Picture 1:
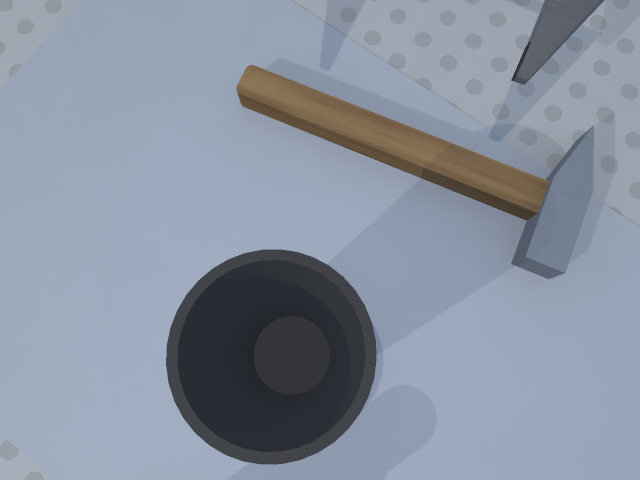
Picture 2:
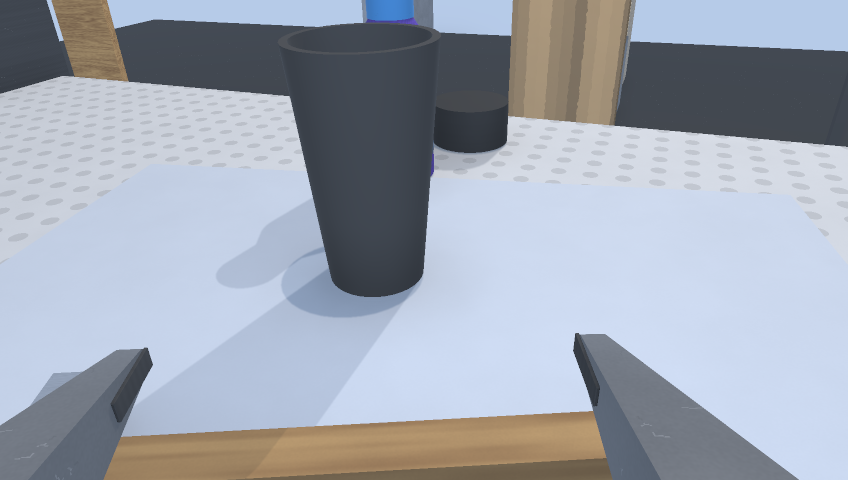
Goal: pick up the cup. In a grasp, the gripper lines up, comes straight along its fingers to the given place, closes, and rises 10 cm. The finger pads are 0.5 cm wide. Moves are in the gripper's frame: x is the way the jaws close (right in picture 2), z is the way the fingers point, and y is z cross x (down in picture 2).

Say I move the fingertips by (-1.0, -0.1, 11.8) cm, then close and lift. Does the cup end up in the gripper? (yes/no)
no

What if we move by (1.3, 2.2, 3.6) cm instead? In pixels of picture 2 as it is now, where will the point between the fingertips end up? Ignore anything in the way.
(422, 326)

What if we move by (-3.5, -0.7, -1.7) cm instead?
(172, 382)
